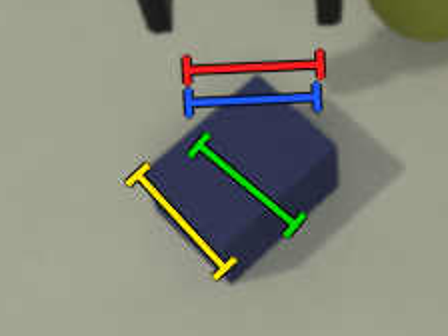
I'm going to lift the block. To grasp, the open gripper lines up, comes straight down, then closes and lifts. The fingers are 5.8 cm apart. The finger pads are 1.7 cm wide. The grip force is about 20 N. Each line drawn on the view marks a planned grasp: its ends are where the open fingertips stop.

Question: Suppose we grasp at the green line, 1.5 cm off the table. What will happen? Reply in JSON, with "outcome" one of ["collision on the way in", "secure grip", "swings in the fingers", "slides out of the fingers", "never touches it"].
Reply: {"outcome": "secure grip"}
